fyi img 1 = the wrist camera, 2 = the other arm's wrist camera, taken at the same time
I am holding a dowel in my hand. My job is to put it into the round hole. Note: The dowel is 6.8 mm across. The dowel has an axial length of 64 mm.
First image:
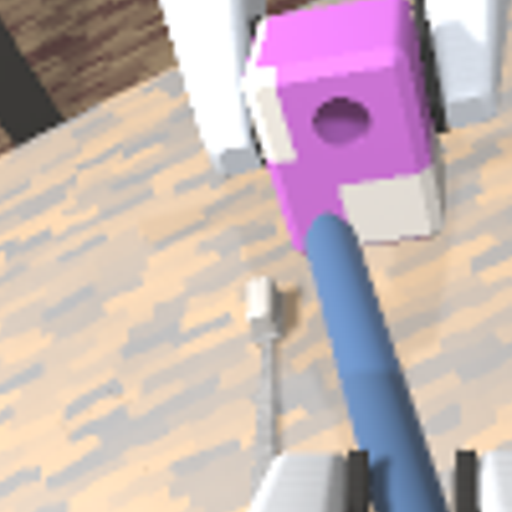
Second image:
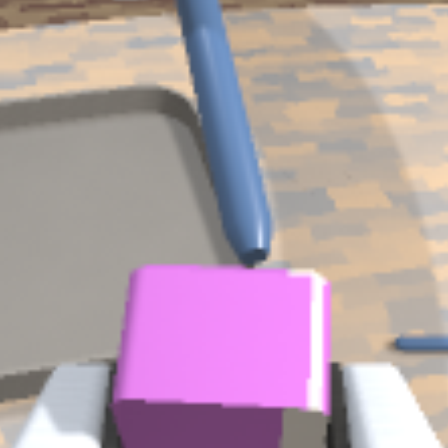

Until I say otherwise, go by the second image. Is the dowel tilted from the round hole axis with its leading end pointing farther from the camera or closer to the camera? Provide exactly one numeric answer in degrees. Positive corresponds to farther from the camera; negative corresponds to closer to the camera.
5

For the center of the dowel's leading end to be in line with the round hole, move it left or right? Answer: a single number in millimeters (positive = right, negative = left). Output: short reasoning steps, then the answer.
Leading end at (254,256), round hole at (223,302)
Gap along the axis ≈ 12.5 mm
Pushed straight in, it lands at (249,337)
Its miss has a component of 28.3 px right
Scale that way ≈ 8.07 px/mm
Offset = 28.3 / 8.07 = 3.5 mm
So: -3.5

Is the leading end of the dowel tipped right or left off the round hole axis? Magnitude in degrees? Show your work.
Leading end at (254,256)
30 mm back along its center line: (215,84)
If it were straight, that would be at (264,95)
The difference has a component of 48.6 px left
At about 6.61 px/mm, that's 48.6 / 6.61 = 7.4 mm
Its back end leans asin(7.4 / 30) = 14° that way, so its leading end points right
So: 14° right

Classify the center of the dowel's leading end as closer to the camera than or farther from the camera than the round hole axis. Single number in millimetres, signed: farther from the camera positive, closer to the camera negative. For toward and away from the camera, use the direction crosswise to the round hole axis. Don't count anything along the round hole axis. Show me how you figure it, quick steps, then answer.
The second image: leading end at (254,256), round hole at (223,302)
The first image: leading end at (326,227), round hole at (342,122)
Let g be the gap along the axis, d the offset away from the second image's camera, and s the offset to the right in the second image
s ≈ 3.5 mm
In the second image it looks 6.3 mm out along the axis: 0.85 g - 0.53 d + 0.01 s = 6.3
In the first image it looks 14.0 mm out along the axis: 0.53 g + 0.79 d + 0.32 s = 14.0
Solving: g = 12.4 mm, d = 8.0 mm
So: 8.0
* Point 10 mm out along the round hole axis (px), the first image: (337,162)
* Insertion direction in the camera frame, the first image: [0.02, -0.71, 0.71]
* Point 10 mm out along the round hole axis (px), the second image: (228,234)
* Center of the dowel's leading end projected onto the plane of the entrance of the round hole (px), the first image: (333,174)

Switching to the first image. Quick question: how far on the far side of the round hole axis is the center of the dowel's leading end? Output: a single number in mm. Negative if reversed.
8.7
